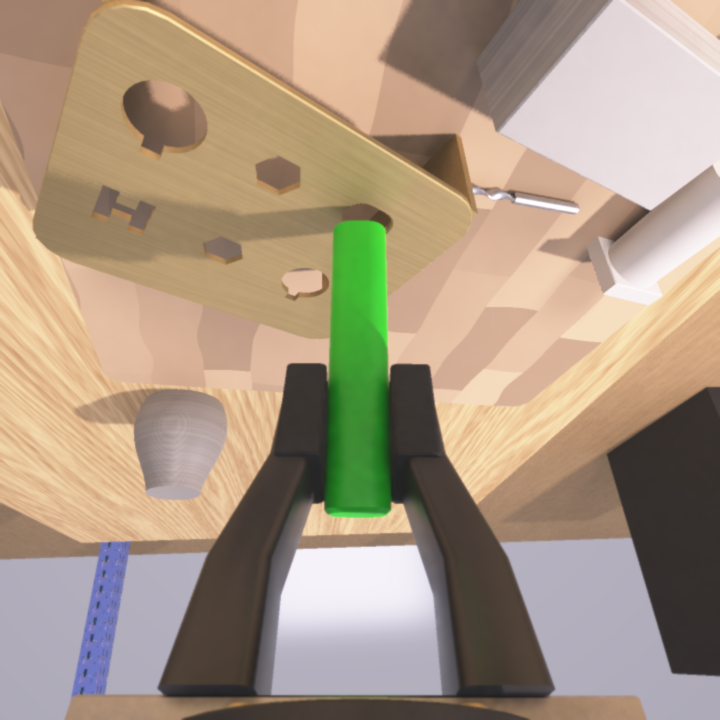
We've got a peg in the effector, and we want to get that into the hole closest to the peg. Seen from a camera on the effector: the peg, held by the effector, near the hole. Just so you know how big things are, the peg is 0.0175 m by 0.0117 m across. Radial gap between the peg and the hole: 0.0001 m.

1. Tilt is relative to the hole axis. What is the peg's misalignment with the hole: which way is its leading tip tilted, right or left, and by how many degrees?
Right, 3 degrees
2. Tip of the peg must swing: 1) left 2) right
1
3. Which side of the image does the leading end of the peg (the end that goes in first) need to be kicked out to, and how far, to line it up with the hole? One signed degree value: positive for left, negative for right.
3°
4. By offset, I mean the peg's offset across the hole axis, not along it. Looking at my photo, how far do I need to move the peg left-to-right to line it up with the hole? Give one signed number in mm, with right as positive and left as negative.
+3 mm
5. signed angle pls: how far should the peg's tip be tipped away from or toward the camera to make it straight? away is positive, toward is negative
+5°
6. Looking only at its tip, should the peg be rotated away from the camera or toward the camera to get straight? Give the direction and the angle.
Away from the camera, 5°
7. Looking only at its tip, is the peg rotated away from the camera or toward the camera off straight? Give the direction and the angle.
Toward the camera, 5°
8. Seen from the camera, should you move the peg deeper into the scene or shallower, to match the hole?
Deeper
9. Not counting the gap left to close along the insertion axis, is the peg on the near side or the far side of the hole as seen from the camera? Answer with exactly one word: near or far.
near
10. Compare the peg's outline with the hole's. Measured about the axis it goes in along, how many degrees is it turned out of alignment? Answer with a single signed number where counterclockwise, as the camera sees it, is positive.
+36 degrees
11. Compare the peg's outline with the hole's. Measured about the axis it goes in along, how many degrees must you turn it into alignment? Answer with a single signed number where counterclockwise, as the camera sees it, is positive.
-36 degrees
